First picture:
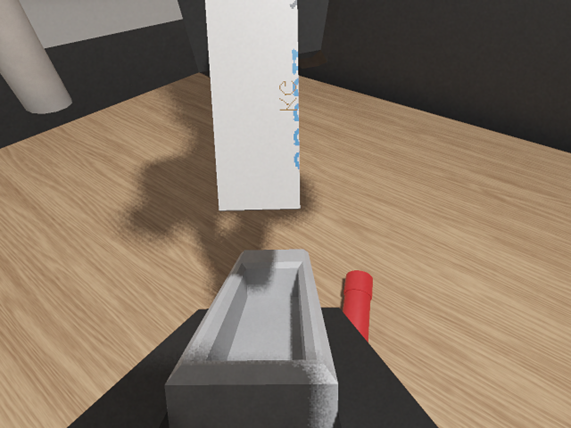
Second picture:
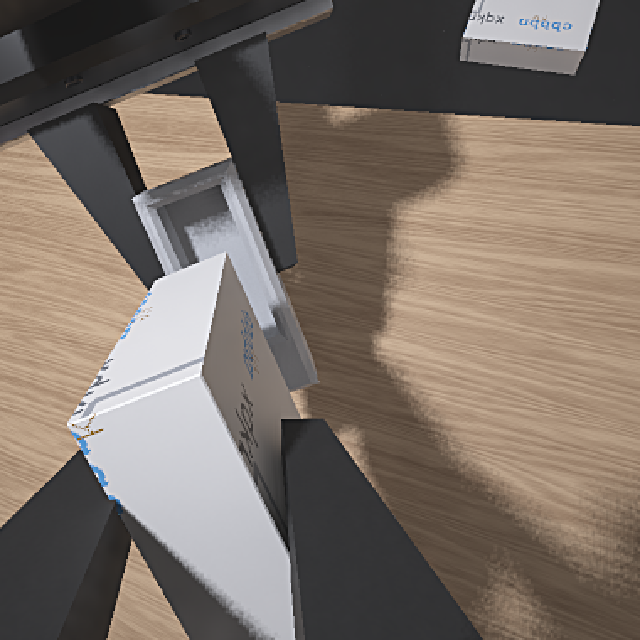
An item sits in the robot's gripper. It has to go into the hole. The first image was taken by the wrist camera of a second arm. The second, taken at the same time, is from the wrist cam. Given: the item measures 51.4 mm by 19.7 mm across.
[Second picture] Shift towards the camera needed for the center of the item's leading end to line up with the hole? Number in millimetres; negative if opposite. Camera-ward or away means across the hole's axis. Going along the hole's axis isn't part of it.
11.1
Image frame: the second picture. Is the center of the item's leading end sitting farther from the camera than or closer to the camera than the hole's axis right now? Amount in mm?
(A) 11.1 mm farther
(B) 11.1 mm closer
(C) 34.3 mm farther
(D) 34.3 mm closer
A
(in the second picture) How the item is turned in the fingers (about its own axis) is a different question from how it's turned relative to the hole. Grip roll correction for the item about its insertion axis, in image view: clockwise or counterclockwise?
clockwise
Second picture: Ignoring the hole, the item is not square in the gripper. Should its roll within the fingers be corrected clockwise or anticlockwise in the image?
Clockwise
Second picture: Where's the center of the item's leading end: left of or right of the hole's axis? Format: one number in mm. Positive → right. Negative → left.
6.7
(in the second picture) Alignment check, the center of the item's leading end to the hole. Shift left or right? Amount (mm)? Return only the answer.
6.7 mm left
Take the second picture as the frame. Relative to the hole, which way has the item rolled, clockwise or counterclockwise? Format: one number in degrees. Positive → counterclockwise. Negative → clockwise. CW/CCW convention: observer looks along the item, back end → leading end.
2
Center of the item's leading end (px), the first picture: [265, 198]
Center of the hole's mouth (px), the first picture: [266, 294]
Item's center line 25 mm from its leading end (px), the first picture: [263, 122]
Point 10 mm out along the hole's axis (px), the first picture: [265, 263]
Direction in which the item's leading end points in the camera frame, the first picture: [0.02, 0.99, 0.17]
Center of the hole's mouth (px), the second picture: [219, 275]
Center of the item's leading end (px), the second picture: [231, 351]
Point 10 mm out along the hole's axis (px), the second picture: [216, 285]
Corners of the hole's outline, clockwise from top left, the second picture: [154, 210], [219, 184], [280, 336], [219, 358]
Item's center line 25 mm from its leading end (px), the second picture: [225, 403]
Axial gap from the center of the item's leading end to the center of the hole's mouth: 28.3 mm
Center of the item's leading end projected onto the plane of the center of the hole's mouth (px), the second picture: [235, 311]
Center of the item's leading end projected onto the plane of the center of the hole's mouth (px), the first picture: [268, 277]
